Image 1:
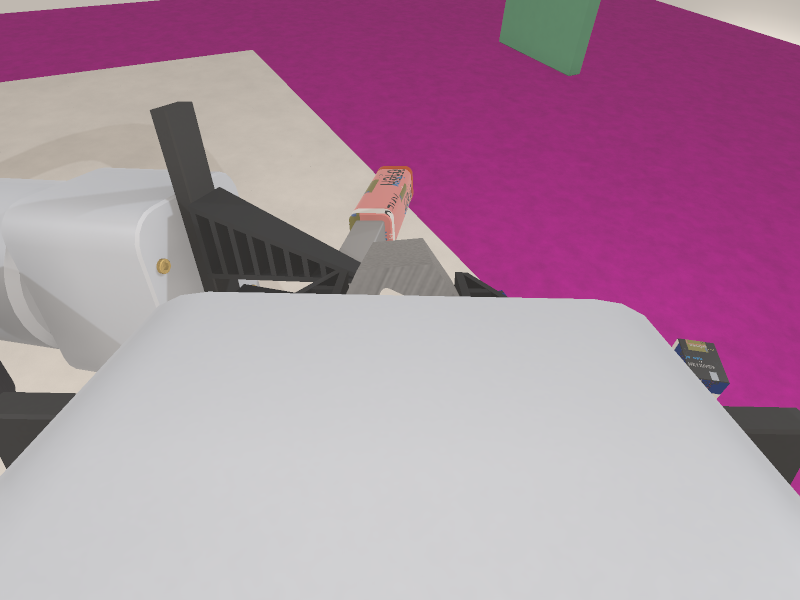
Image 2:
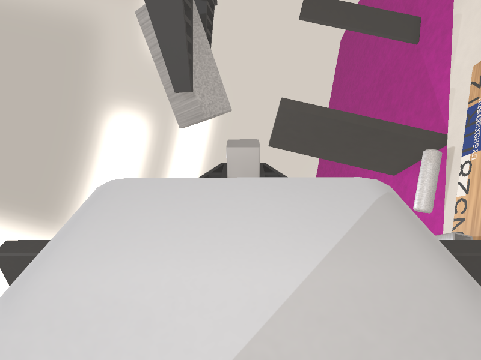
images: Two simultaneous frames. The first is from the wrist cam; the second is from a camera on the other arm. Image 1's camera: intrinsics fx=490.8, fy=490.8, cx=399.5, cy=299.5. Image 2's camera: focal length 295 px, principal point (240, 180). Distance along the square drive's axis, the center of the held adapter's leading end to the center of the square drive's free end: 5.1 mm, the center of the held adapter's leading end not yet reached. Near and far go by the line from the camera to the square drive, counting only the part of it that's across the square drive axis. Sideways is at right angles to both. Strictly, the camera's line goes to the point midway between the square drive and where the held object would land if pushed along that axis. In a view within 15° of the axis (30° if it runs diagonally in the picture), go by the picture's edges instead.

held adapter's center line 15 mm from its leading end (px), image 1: (401, 292)
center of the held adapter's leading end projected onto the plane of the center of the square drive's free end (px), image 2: (207, 130)
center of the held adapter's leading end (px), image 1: (401, 282)
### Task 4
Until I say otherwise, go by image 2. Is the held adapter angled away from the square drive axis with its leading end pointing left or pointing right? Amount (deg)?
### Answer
right, 18.2°
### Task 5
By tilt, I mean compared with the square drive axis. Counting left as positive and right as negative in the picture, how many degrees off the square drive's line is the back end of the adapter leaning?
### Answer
18.2°
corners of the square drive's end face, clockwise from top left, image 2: (227, 139), (258, 139), (260, 147), (226, 147)
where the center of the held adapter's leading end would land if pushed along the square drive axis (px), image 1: (404, 273)
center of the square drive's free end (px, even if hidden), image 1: (330, 317)
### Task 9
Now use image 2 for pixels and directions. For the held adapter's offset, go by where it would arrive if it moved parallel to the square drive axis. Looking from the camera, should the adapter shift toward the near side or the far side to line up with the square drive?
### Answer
Near side
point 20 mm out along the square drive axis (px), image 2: (243, 89)
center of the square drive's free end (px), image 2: (243, 143)
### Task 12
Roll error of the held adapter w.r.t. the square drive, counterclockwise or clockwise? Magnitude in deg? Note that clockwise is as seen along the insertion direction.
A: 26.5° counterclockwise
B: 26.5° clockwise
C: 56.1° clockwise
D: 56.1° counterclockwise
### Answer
B
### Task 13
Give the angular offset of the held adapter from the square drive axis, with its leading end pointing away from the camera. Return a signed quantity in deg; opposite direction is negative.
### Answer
-10.5
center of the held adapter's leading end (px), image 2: (207, 119)
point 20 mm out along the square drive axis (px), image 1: (312, 355)
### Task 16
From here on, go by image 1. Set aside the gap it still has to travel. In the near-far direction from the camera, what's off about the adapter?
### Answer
It's too near the camera.
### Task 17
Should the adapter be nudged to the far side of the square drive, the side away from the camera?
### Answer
Yes
